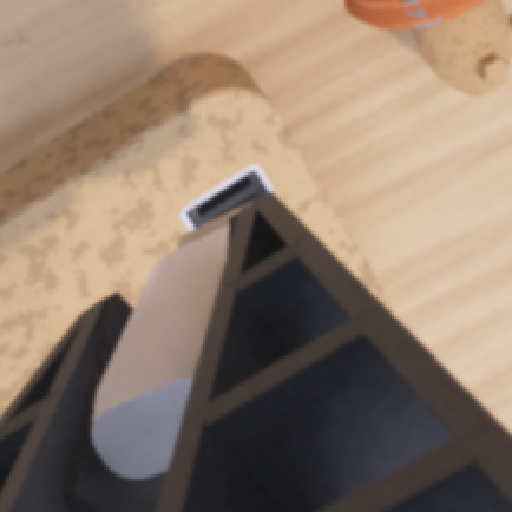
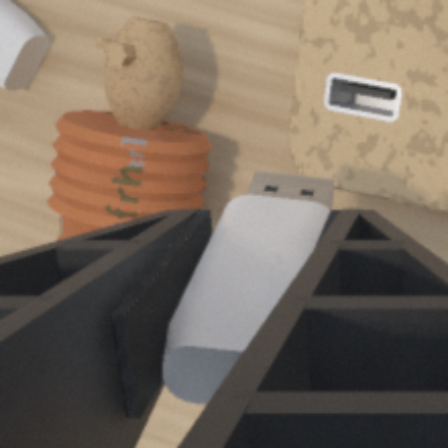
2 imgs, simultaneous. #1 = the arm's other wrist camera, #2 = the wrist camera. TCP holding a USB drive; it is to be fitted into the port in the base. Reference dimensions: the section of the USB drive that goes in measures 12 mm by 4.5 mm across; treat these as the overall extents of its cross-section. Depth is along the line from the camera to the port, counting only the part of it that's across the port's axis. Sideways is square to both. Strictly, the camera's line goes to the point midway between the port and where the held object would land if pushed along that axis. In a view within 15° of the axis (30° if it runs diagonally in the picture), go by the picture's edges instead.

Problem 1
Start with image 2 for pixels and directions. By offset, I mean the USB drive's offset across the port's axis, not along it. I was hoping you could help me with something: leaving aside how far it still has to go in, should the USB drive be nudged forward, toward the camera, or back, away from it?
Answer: forward
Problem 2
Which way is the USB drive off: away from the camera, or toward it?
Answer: away
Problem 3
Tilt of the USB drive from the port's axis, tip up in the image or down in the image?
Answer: up
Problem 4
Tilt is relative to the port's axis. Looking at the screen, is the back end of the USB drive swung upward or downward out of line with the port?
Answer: downward
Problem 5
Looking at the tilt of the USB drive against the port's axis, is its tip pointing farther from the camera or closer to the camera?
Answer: farther
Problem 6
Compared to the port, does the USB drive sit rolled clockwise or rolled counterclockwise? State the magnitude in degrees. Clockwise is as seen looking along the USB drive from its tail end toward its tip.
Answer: 0 degrees
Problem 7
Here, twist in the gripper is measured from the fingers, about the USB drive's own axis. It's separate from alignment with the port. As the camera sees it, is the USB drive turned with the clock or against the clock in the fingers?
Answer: with
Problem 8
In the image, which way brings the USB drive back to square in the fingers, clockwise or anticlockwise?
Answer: anticlockwise
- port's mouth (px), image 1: (227, 202)
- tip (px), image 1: (229, 230)
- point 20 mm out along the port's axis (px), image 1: (264, 270)
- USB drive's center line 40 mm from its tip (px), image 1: (175, 391)
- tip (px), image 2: (295, 187)
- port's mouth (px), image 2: (362, 97)
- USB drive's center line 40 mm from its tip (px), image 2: (239, 341)
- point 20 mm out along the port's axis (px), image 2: (319, 101)
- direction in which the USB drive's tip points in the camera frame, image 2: [0.00, -0.50, 0.86]
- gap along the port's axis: 26.7 mm
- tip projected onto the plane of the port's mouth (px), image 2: (355, 168)
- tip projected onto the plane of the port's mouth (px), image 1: (182, 141)
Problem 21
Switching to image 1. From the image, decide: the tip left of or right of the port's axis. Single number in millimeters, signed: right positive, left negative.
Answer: -1.6
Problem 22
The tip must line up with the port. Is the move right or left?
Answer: right
